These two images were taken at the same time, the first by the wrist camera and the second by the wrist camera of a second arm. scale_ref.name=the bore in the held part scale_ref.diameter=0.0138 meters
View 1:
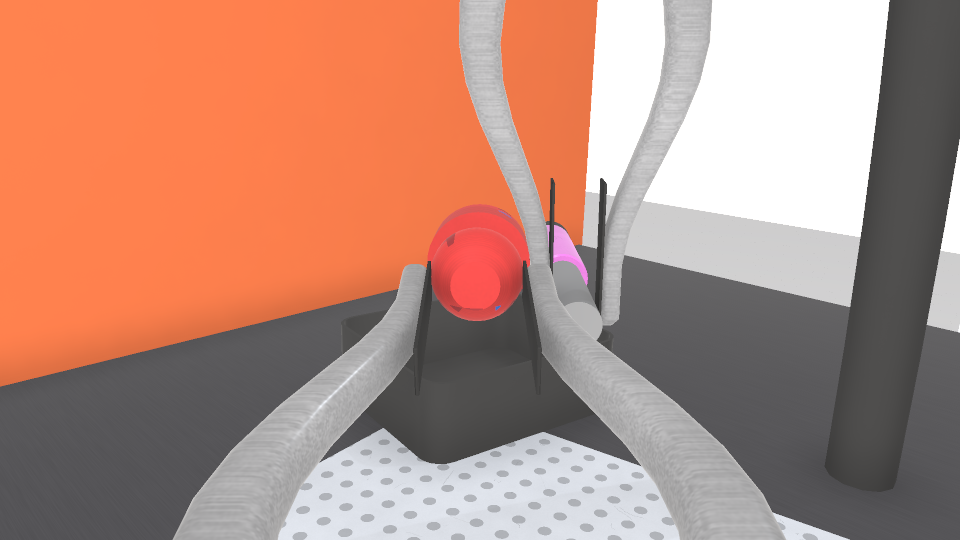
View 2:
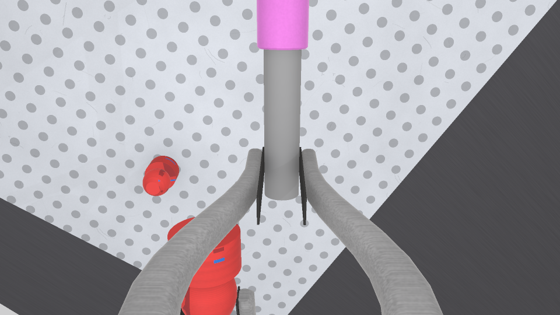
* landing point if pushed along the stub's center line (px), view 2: [203, 217]
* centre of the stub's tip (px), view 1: [578, 325]
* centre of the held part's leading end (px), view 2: [204, 231]
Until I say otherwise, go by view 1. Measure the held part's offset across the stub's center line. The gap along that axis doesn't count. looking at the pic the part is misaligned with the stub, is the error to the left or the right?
to the left
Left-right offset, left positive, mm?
26 mm
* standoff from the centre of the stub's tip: 5 mm
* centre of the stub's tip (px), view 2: [281, 193]
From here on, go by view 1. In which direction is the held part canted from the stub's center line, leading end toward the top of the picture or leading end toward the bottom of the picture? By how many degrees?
up, 1°
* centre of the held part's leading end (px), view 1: [480, 251]
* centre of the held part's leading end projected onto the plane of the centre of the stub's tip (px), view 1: [480, 247]
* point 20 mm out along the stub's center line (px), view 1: [586, 349]
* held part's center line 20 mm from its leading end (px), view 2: [207, 281]
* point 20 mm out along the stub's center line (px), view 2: [281, 239]
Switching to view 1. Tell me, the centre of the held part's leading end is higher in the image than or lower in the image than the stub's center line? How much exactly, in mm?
higher, 21 mm
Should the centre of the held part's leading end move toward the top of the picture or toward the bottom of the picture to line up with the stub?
down
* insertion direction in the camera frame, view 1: [0.03, -0.22, 0.98]
